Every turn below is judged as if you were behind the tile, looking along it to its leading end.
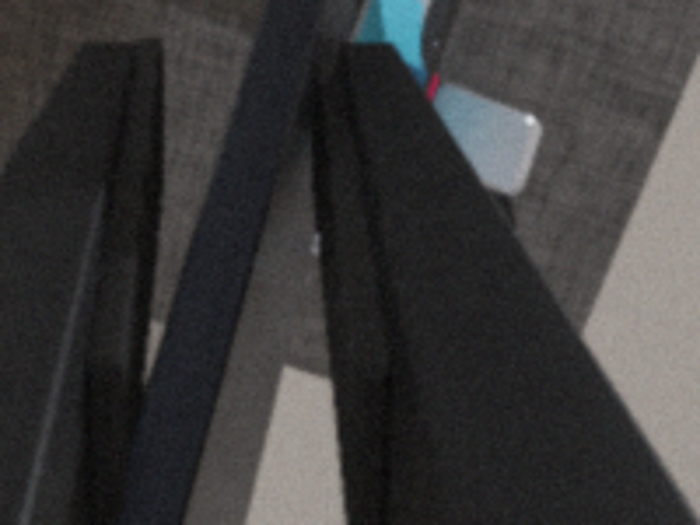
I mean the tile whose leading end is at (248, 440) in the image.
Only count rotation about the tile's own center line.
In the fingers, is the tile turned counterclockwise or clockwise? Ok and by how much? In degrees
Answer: Clockwise, 16 degrees
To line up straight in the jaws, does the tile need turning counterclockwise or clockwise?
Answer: Counterclockwise
